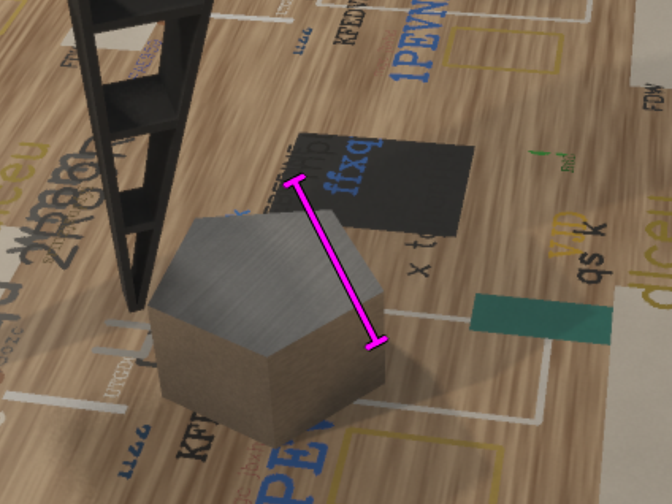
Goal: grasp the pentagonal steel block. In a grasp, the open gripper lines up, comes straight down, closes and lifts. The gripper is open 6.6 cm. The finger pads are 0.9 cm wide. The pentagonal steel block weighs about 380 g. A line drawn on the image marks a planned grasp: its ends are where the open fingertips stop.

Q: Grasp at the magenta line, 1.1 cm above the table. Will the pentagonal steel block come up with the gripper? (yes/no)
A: no
